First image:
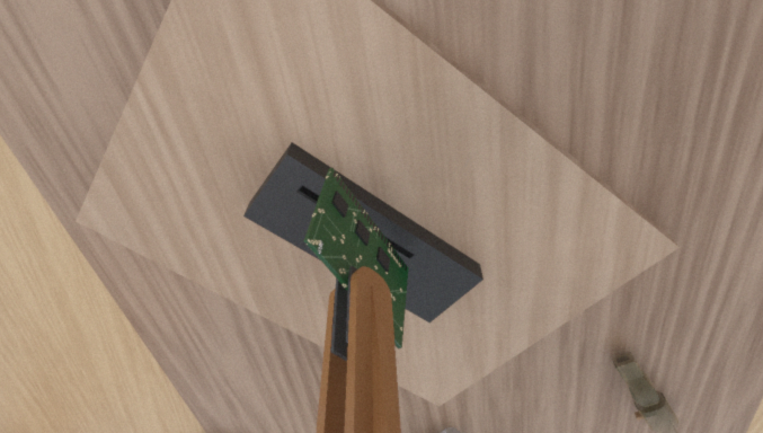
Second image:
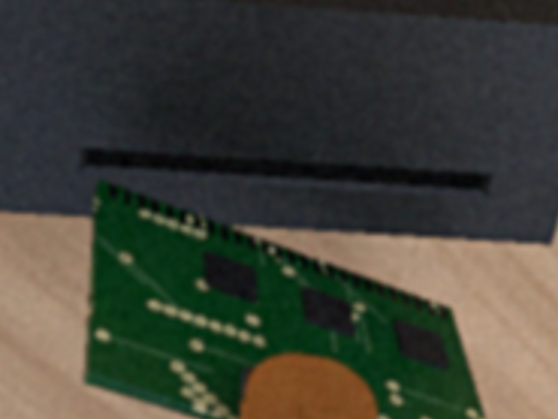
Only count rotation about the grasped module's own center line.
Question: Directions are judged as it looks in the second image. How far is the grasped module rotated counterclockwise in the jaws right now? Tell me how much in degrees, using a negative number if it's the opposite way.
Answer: -15
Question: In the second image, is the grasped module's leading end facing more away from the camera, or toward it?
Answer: away
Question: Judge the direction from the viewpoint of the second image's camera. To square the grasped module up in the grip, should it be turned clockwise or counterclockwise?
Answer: counterclockwise
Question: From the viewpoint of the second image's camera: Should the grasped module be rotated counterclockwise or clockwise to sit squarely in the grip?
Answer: counterclockwise
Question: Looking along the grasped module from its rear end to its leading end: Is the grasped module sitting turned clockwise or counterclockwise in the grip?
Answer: clockwise
